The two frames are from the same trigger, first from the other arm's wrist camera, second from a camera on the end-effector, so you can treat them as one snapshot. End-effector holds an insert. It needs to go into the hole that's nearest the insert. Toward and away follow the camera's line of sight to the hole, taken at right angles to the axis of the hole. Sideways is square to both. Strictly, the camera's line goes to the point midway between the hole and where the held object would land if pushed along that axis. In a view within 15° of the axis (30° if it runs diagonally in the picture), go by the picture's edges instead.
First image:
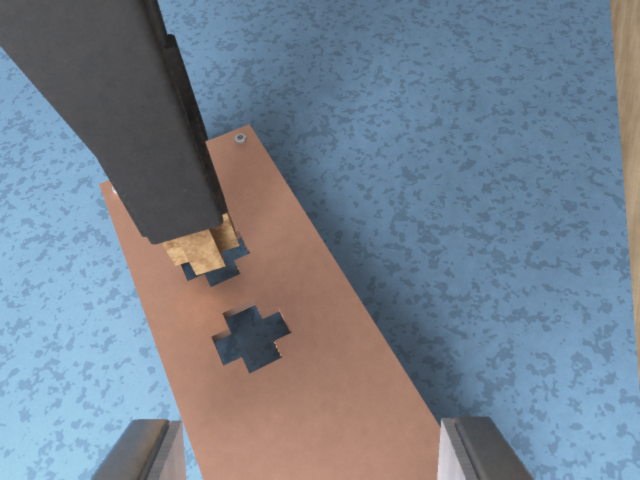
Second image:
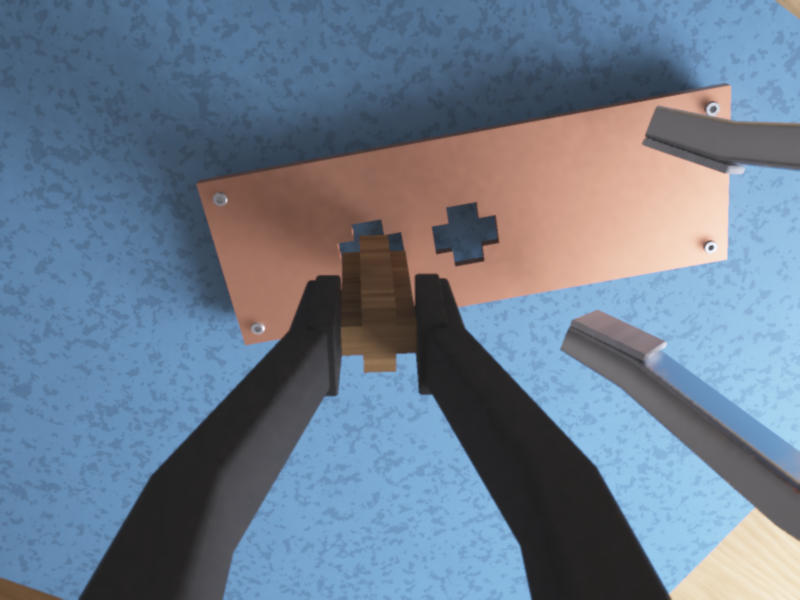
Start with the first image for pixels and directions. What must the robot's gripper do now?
Turn the insert 9.3° counterclockwise, as seen from its rear end. Shift the insert 1.1 mm right. Then guide it straight in.
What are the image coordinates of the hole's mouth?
(213, 255)
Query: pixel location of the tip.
(204, 244)
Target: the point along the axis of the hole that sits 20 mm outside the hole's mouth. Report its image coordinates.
(196, 214)
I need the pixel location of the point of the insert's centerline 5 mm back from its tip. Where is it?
(200, 234)
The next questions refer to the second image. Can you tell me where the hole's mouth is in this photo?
(372, 251)
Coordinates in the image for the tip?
(374, 264)
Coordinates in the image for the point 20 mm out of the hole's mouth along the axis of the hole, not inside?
(373, 279)
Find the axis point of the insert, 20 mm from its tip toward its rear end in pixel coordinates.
(376, 295)
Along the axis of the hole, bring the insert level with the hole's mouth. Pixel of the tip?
(373, 255)
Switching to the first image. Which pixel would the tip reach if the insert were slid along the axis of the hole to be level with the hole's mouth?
(210, 257)
